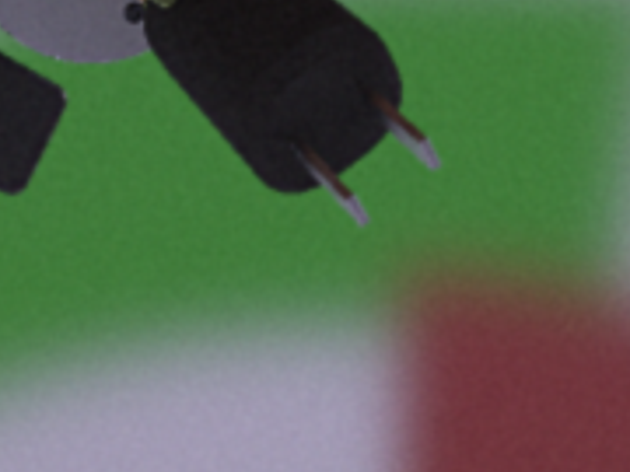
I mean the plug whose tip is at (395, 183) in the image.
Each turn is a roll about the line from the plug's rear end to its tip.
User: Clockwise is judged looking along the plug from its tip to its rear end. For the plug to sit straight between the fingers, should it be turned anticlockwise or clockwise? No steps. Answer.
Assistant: Anticlockwise

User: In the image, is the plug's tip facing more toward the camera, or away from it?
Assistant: Toward
